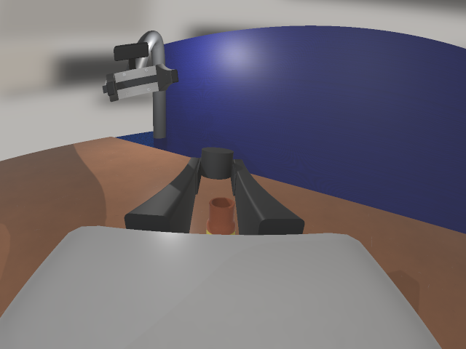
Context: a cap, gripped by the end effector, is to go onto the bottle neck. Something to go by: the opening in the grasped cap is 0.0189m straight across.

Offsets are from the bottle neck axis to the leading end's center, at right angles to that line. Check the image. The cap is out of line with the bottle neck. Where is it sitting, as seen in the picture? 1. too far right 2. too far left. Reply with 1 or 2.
2

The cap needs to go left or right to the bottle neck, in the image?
Right

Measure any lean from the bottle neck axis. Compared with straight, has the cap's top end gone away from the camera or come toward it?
Away

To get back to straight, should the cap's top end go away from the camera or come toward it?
Toward

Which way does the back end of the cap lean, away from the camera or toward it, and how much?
Away from the camera, 3 degrees.

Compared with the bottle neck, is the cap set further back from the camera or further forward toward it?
Further back

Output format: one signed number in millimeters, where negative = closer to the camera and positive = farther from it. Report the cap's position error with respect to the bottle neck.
11.4

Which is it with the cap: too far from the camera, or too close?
Too far from the camera, 11.4 mm.
